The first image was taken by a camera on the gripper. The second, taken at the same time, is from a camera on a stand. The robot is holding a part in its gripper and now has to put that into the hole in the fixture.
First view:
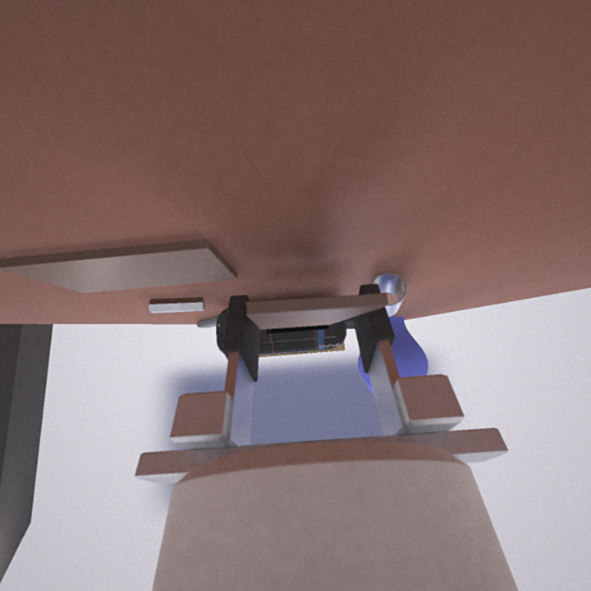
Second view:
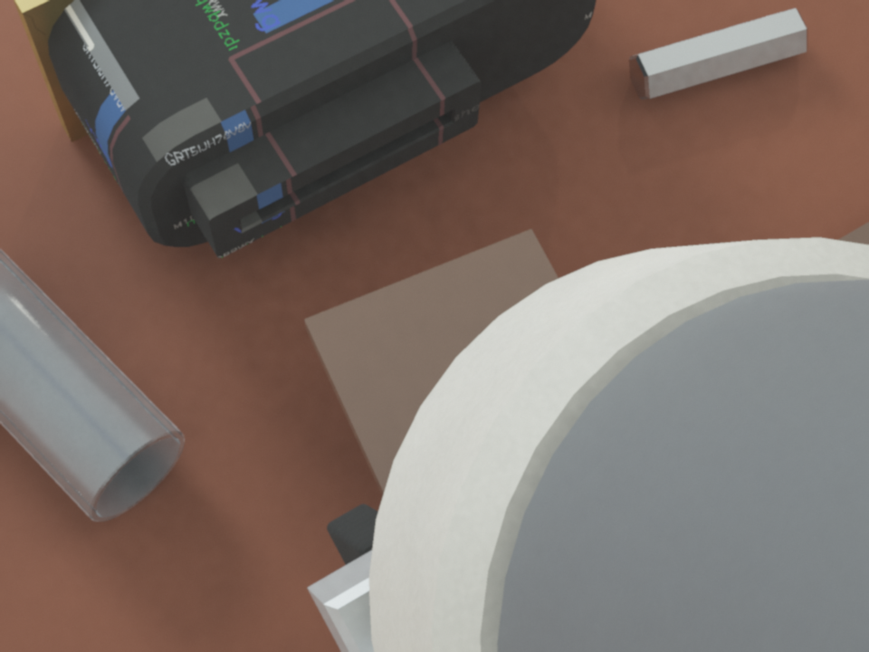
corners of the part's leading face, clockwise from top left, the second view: (303, 318), (531, 228), (530, 238), (305, 328)
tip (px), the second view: (419, 277)
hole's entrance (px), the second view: (349, 170)
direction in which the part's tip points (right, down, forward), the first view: [-0.08, 0.16, 0.98]

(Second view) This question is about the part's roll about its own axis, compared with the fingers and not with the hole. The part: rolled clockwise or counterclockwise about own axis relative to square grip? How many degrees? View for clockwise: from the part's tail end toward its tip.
clockwise, 0.2 degrees
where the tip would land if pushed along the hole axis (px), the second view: (348, 171)

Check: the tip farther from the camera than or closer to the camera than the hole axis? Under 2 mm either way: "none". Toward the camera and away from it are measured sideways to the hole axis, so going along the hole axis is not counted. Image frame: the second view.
none
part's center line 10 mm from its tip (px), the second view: (445, 330)

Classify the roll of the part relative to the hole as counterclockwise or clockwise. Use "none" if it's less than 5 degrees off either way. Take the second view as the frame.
none

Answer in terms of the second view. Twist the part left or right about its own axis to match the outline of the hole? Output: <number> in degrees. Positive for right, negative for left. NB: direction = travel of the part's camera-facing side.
0.0

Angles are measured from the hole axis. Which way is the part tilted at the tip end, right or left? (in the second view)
Right

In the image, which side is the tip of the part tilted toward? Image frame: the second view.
Right
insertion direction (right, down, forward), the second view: [-0.52, -0.79, 0.32]
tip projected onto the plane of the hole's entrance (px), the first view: (297, 327)
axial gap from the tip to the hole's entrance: 21.8 mm
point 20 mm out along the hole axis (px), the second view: (413, 268)
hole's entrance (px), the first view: (297, 328)
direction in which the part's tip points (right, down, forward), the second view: [-0.41, -0.82, 0.40]
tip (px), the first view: (295, 323)

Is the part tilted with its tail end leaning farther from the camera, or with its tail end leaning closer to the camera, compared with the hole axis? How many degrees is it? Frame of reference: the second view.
closer, 4.9 degrees
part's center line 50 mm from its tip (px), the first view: (306, 314)

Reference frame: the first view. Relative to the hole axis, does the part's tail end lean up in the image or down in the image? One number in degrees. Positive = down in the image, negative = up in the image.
2.8

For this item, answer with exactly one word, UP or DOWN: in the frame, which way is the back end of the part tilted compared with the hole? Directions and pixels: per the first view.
DOWN
